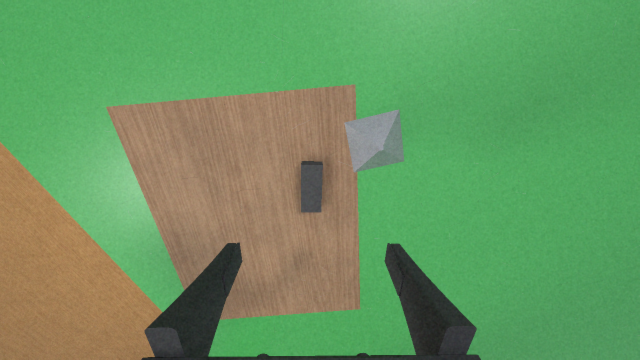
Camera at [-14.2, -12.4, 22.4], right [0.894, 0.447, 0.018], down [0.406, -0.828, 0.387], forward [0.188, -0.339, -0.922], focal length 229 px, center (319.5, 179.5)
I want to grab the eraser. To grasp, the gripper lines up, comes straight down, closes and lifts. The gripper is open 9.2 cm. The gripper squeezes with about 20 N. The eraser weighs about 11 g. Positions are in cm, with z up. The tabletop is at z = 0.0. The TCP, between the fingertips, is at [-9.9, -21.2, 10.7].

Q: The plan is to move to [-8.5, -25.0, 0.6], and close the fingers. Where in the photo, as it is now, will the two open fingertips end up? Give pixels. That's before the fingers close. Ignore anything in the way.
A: [269, 218] and [352, 219]

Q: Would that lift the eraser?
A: No

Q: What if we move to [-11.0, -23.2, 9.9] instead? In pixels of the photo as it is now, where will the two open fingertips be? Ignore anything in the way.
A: [219, 259] and [353, 259]

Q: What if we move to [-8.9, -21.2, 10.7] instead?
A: [256, 257] and [399, 257]

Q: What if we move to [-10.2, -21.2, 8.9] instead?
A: [245, 232] and [375, 233]

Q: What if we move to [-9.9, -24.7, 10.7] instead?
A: [224, 288] and [358, 288]

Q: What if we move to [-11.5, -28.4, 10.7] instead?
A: [188, 315] and [315, 314]

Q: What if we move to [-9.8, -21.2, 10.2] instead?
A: [245, 247] and [385, 247]

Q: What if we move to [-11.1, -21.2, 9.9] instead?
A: [227, 236] and [366, 237]

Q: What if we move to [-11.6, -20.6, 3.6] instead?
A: [249, 186] and [352, 187]
